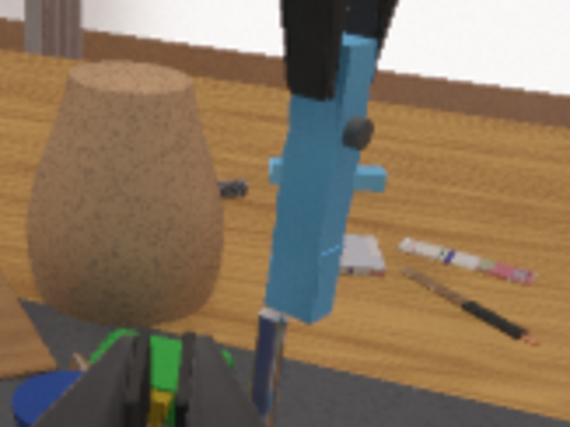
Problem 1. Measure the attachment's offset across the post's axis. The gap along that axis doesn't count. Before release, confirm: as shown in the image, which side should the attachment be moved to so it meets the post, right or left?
Left
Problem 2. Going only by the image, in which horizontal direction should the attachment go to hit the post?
Leftward
